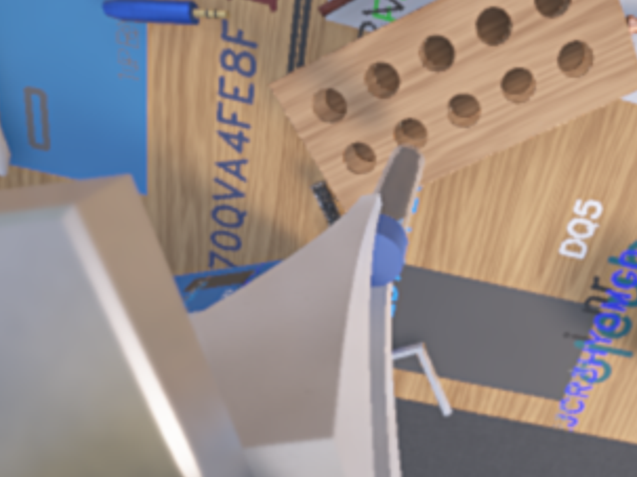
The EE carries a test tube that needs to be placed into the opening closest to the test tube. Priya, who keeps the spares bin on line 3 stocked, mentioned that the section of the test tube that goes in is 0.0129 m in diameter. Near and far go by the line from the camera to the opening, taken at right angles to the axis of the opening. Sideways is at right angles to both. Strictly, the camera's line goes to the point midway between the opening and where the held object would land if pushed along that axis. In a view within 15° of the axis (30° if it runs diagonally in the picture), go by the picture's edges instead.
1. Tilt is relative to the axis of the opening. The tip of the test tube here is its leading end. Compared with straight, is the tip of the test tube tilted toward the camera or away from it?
The tip is tilted 2° toward the camera.
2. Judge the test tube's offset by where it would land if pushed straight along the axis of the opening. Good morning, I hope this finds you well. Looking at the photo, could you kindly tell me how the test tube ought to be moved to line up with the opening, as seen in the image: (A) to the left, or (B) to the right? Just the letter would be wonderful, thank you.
A
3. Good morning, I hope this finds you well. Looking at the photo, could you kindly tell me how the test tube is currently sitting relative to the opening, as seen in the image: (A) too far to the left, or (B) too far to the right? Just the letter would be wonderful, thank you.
B
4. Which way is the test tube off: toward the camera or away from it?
Away from the camera, 5.1 mm.
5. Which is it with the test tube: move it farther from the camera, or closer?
Move it closer to the camera, 5.1 mm.
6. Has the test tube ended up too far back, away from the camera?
Yes
